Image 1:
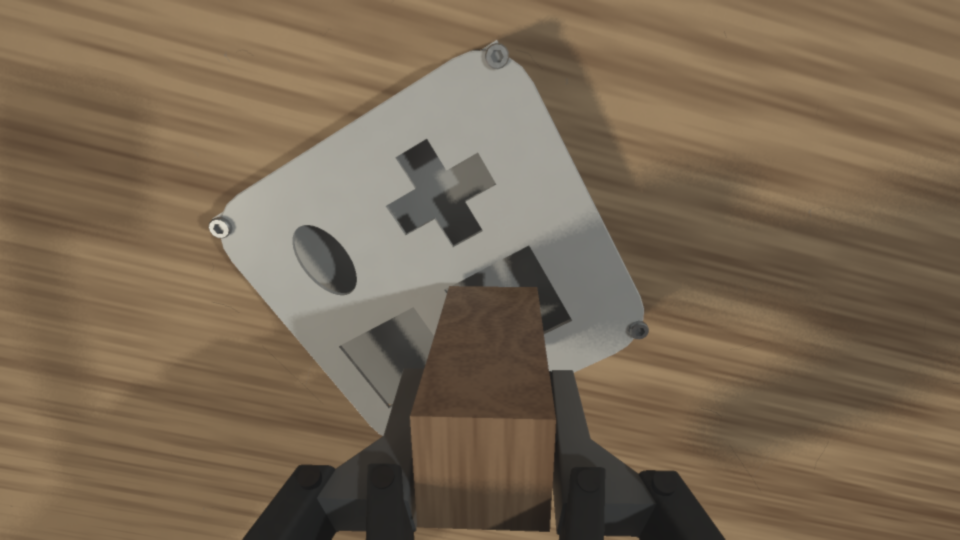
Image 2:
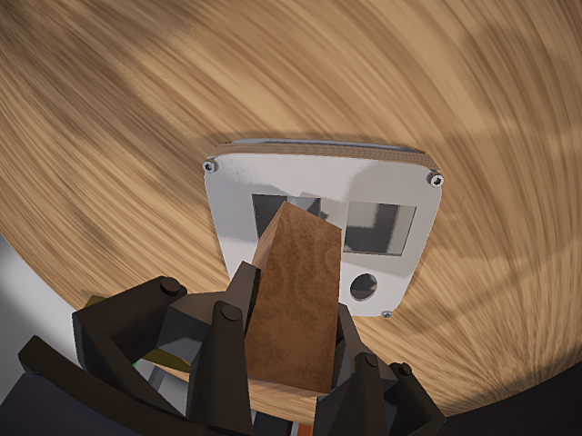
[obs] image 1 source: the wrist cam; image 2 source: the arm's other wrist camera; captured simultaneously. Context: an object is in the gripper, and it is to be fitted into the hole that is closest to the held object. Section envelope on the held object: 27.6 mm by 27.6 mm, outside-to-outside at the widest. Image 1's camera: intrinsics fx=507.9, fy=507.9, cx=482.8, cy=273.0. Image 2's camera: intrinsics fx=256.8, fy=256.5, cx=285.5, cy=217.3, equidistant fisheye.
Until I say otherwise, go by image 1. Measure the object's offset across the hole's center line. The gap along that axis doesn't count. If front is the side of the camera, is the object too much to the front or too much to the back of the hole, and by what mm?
Too much to the back, 3 mm.
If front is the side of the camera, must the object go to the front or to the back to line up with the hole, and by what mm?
To the front, 3 mm.
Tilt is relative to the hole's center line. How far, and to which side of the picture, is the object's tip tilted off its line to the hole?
2° to the right
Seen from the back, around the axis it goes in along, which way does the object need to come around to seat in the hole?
Counterclockwise
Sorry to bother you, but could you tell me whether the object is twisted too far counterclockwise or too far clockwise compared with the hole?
Clockwise
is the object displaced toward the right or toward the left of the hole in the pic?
toward the left
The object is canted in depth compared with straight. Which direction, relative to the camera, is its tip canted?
Away from the camera
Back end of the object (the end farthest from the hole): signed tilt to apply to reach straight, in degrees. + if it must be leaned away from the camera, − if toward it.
4°
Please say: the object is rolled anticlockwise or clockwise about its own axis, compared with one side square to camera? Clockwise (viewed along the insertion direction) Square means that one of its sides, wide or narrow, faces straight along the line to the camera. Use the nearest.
Anticlockwise
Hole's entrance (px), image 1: (509, 305)
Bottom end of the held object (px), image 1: (492, 326)
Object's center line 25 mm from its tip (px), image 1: (490, 366)
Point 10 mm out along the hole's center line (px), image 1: (510, 320)
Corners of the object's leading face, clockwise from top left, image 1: (449, 286), (537, 287), (534, 364), (451, 363)
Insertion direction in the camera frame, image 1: [0.00, -0.41, 0.91]
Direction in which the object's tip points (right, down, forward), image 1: [0.05, -0.34, 0.94]
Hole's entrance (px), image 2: (287, 224)
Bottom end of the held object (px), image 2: (298, 234)
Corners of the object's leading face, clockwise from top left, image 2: (284, 200), (341, 228), (309, 261), (259, 238)
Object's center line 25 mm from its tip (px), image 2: (289, 279)
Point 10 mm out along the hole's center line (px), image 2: (282, 237)
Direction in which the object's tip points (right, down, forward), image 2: [0.17, -0.66, 0.73]
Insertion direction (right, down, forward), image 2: [0.18, -0.59, 0.78]
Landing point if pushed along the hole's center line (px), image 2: (300, 224)
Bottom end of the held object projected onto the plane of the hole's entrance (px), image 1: (492, 315)
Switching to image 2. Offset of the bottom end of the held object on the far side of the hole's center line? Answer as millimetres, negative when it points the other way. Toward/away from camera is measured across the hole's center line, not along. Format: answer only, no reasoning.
-2
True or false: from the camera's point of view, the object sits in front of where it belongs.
True
